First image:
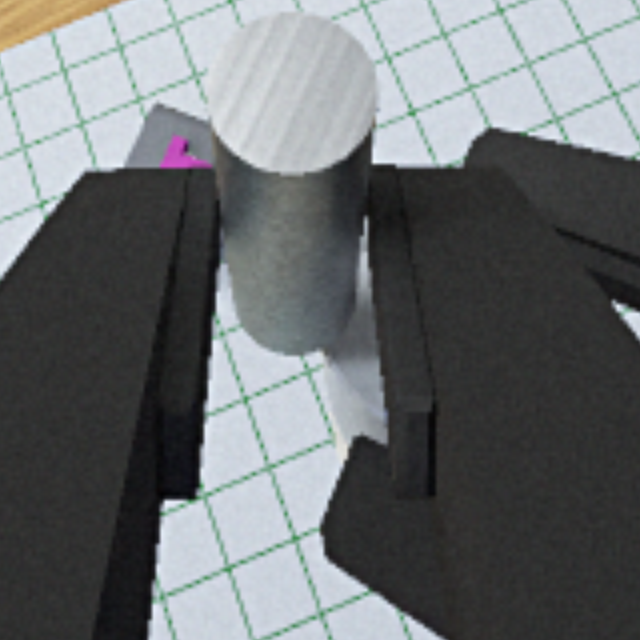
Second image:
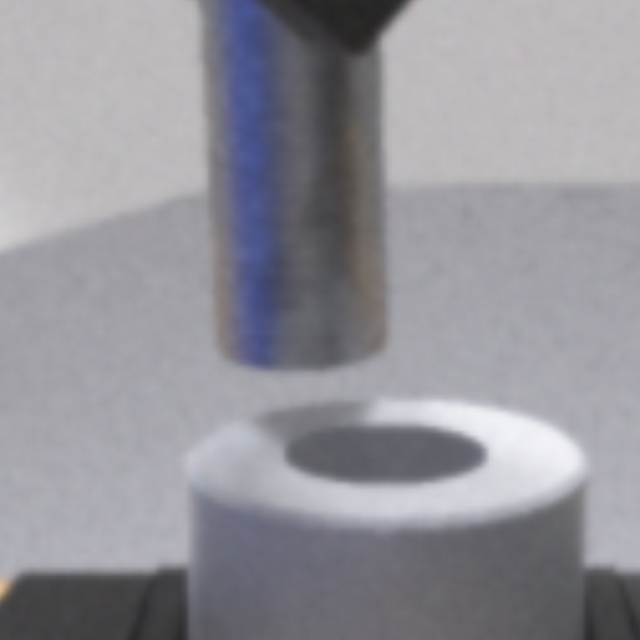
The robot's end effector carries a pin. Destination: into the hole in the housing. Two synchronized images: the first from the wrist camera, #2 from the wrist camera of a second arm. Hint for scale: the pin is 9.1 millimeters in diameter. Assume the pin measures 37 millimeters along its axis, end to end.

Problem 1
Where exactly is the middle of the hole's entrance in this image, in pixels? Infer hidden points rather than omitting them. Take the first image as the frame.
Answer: (441, 302)

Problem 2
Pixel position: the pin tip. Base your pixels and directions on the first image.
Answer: (294, 292)

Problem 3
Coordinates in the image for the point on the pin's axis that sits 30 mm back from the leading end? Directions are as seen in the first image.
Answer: (292, 141)

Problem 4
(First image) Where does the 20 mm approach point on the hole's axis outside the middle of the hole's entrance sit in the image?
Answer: (446, 198)

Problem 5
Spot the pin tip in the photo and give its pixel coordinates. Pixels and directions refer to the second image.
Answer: (302, 342)

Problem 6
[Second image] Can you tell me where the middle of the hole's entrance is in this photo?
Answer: (386, 452)

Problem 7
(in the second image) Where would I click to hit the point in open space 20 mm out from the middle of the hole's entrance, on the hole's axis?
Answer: (386, 30)

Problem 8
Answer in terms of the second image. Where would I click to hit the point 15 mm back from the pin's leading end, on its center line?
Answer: (292, 59)

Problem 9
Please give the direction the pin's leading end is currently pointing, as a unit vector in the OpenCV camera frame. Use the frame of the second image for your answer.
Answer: [0.02, 0.97, 0.24]

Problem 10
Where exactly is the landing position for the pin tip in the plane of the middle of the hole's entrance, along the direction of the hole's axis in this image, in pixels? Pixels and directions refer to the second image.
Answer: (303, 395)

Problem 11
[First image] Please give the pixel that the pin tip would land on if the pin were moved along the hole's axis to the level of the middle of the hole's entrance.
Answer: (296, 305)

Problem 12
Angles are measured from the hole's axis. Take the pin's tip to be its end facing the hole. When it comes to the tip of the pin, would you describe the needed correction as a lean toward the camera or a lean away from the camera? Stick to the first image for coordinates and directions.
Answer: Toward

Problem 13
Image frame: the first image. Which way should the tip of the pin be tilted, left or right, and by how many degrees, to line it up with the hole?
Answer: Right, 3 degrees

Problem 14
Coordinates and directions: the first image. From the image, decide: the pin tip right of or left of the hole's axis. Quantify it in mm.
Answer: left, 10.8 mm

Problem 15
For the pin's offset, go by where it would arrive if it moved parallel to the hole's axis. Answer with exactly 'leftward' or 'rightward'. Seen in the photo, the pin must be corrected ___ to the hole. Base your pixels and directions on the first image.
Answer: rightward

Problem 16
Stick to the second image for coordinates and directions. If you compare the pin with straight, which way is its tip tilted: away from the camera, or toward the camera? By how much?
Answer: Away from the camera, 4 degrees
